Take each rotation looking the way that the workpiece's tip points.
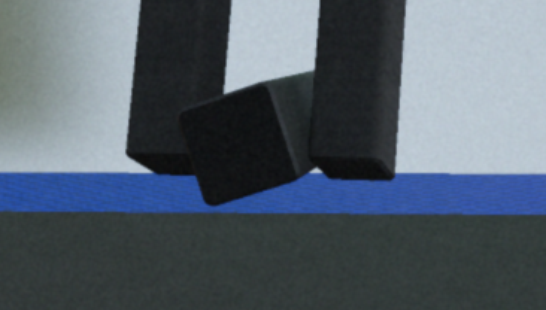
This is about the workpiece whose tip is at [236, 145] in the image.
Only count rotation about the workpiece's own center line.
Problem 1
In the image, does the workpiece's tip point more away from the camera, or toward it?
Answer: Toward
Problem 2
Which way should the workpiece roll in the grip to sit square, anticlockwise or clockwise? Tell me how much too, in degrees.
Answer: Anticlockwise, 18°
